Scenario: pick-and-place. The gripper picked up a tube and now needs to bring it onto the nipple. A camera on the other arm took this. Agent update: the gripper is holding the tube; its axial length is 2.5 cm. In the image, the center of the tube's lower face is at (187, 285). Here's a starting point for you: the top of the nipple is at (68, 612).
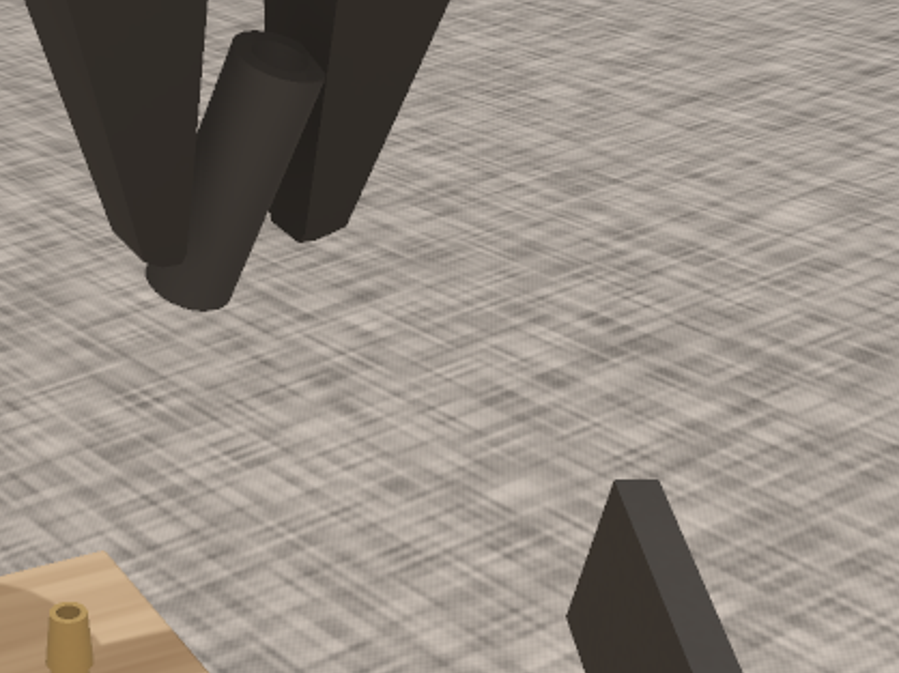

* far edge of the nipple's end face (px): (68, 601)
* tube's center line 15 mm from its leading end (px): (239, 156)
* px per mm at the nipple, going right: 9.7
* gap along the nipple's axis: 28 mm
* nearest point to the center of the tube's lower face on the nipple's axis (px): (62, 366)
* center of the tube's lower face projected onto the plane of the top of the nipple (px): (182, 520)
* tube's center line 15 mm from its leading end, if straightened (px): (190, 140)

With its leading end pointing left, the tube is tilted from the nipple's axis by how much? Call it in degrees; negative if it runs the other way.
17.9

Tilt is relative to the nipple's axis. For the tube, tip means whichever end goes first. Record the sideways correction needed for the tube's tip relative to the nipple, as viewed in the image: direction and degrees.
Right, 17.9°

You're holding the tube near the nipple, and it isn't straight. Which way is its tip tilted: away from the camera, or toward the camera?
away

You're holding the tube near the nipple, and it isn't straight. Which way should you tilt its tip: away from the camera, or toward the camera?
toward

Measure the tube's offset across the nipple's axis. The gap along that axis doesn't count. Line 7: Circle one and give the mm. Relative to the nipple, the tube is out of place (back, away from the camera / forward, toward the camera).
Back, away from the camera, 18 mm
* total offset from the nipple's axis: 22 mm
